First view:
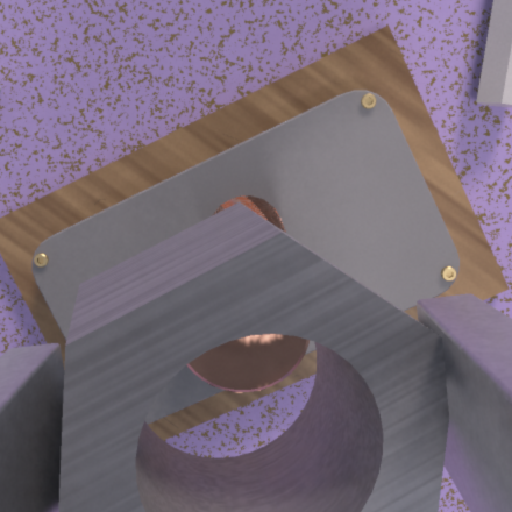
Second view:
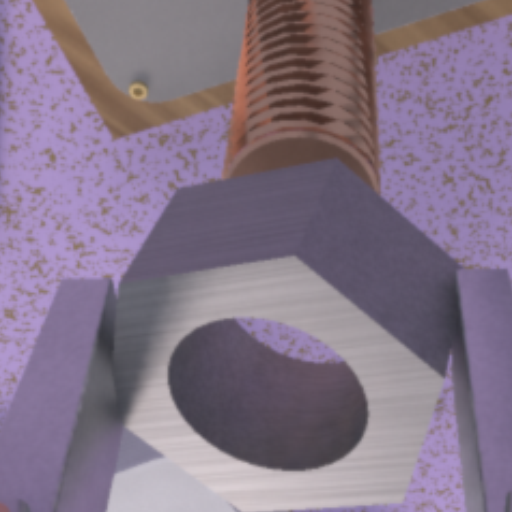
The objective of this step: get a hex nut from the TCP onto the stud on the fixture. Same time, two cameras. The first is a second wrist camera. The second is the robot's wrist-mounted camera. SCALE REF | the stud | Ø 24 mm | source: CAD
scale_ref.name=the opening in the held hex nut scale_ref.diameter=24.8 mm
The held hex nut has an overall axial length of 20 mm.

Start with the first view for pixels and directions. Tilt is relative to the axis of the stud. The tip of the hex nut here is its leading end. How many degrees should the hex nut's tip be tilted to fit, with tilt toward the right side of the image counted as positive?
13°
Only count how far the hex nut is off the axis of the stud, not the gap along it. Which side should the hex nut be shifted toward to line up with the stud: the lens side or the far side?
the far side
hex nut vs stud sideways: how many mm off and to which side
2 mm, left
